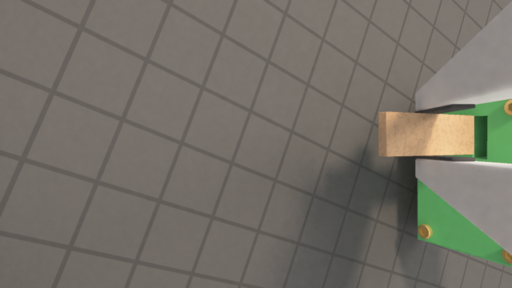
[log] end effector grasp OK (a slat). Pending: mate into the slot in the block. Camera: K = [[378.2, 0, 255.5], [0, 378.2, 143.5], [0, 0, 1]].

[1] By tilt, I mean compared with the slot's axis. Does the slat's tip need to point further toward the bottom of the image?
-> No
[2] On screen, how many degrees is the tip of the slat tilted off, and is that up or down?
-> 4°, down
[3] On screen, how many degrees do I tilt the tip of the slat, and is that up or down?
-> 4°, up
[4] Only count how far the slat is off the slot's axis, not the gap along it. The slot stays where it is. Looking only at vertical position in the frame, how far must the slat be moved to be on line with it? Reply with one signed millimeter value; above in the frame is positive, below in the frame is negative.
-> -1.4 mm
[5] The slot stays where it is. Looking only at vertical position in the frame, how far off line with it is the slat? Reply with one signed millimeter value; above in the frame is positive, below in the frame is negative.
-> +1.4 mm
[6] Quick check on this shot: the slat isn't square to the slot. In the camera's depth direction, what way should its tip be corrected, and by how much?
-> Away from the camera, 3°
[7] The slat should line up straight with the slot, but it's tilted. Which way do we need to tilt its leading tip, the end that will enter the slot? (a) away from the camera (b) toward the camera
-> a
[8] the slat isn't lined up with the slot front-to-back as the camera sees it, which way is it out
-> back, away from the camera
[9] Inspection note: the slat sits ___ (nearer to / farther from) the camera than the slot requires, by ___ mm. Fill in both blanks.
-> Farther from, 2.7 mm
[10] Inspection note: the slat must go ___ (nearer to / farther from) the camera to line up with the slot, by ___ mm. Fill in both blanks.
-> Nearer to, 2.7 mm
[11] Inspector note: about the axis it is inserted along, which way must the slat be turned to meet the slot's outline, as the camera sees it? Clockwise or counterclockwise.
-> clockwise
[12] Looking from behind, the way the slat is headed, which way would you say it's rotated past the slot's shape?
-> Counterclockwise.
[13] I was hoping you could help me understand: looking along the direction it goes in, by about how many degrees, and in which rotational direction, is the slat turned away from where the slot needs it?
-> 3° counterclockwise
